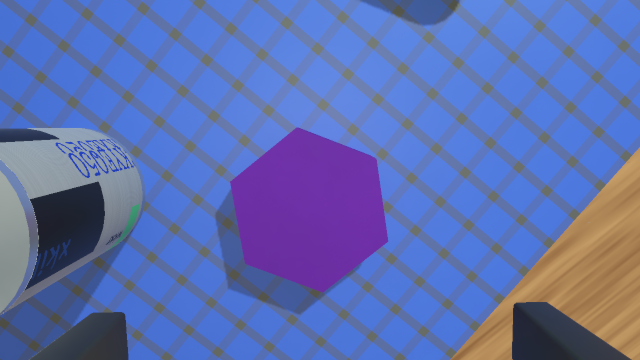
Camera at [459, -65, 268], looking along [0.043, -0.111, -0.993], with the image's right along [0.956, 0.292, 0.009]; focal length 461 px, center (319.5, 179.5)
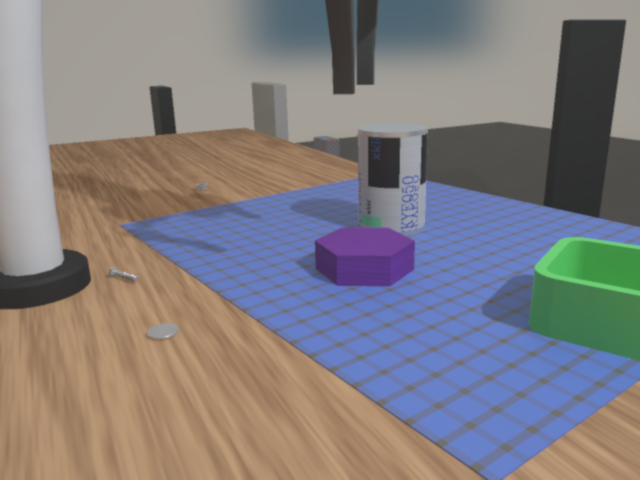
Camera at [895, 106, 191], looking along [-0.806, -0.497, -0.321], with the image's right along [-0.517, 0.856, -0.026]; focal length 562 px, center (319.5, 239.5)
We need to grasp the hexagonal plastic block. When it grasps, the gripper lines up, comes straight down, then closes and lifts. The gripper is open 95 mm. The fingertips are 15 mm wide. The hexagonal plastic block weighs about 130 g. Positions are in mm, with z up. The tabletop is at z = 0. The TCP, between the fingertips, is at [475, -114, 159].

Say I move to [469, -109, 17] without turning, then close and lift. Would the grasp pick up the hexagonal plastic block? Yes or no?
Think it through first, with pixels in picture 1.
Open fingertips: [223, 209] and [395, 205]
Their height above the table: 17 mm
Way in: clear.
The fingers overlap it by 11 mm from their tips.
Width at the pads: 79 mm
Once gripped, the pads press on it about 10° from head-on.
Weight: about 130 g
Center of mass: [310, 207], 1 mm horizontally from the middle of where it's gripped
The pads can hold that.
Answer: Yes
